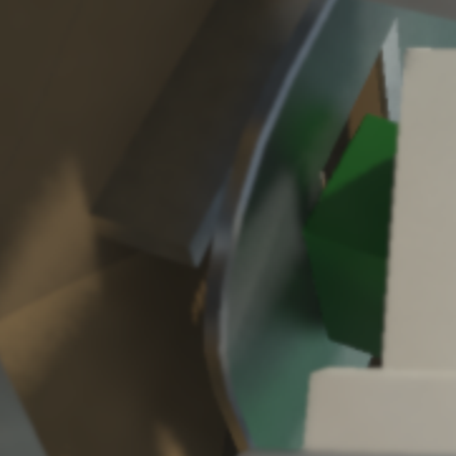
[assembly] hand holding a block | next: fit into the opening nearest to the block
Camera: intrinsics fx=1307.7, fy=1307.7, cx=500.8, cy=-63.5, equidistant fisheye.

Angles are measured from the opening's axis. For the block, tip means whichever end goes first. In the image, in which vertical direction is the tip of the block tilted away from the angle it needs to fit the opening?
Up
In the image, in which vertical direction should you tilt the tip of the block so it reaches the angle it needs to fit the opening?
Down
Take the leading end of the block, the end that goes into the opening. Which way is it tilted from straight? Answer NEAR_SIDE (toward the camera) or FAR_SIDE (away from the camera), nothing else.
FAR_SIDE
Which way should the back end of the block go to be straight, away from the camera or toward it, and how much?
Away from the camera, 2 degrees.
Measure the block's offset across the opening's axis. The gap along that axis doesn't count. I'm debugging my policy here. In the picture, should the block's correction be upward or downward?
Upward
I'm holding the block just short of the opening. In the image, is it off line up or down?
down
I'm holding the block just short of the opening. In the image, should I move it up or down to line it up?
up
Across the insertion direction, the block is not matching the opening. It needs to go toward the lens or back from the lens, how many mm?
Back from the lens, 6 mm.
